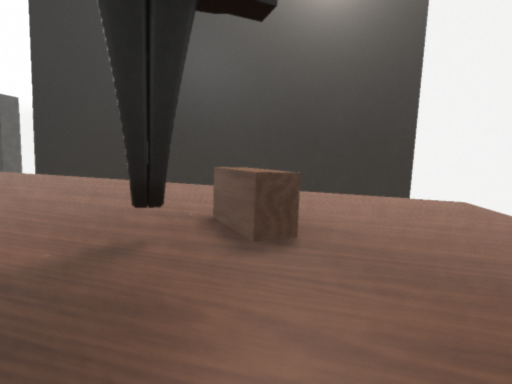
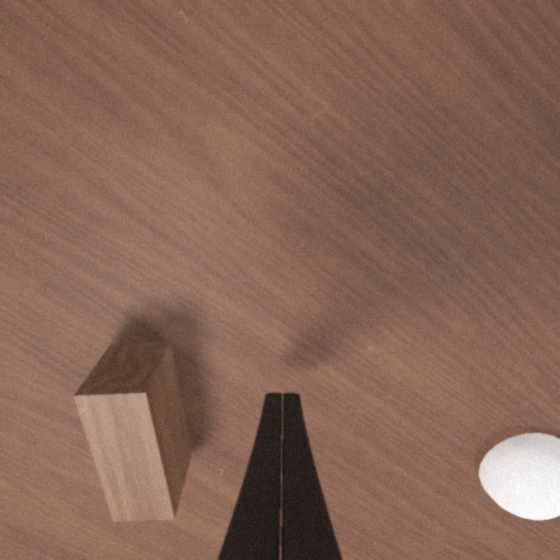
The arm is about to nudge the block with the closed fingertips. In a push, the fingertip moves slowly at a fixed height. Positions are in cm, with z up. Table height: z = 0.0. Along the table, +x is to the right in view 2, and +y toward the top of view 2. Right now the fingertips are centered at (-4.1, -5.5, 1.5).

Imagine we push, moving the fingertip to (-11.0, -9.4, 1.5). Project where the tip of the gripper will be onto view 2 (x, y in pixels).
(119, 471)

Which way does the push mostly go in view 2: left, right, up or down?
left

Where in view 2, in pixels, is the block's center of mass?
(142, 429)

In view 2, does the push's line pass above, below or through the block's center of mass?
Below it

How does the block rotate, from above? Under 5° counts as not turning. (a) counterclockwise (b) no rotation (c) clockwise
c
